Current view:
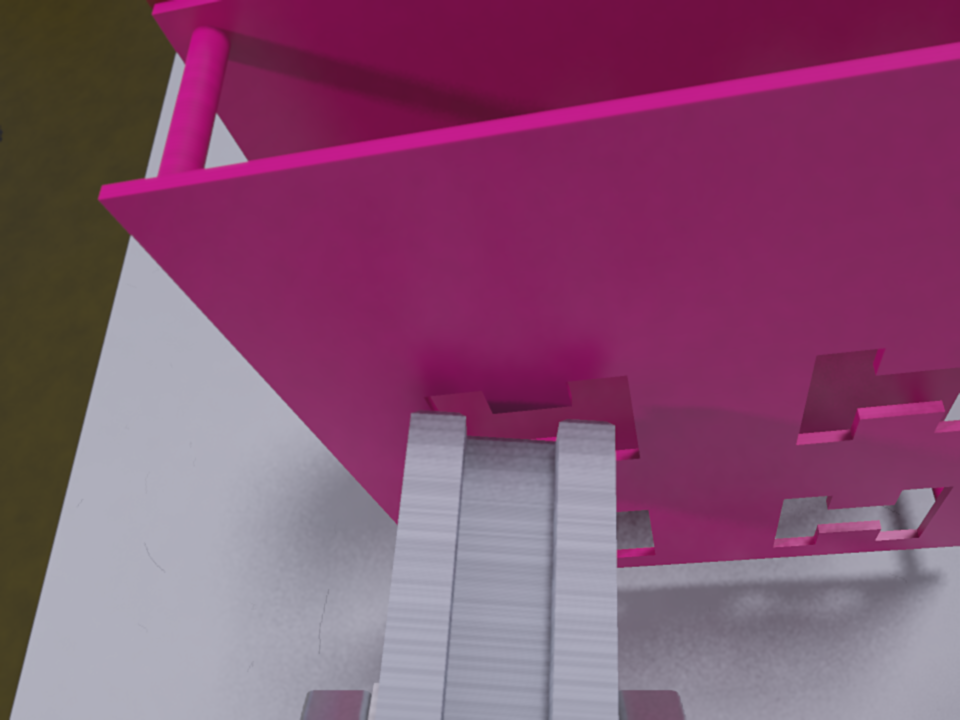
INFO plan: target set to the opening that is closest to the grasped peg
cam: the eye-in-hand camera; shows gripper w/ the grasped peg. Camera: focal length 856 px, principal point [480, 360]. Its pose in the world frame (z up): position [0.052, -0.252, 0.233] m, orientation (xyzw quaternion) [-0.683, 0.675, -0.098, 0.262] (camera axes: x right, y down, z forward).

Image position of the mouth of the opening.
[539, 430]
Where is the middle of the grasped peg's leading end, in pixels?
[510, 452]
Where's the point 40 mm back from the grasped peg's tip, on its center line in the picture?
[496, 707]
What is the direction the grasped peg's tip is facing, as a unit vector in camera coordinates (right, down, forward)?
[0.07, -0.87, 0.49]
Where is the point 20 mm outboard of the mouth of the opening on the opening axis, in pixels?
[544, 544]
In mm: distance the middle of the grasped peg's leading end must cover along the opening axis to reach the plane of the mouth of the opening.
4.2 mm
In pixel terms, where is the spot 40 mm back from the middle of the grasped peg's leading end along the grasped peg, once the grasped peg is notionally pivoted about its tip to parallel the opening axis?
[514, 707]
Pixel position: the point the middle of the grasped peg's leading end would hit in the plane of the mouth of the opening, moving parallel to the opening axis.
[509, 429]
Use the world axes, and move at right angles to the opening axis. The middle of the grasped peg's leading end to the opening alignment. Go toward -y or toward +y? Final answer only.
-y
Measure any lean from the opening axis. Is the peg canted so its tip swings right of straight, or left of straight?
Right
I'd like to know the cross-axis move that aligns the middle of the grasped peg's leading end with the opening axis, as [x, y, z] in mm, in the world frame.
[0.4, -5.0, -1.2]
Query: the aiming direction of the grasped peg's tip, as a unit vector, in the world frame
[1.00, 0.00, 0.00]
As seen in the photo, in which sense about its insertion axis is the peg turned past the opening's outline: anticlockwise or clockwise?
clockwise
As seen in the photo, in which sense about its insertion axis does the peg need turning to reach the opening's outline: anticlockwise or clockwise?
anticlockwise
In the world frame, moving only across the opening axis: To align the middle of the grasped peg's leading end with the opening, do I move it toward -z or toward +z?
-z
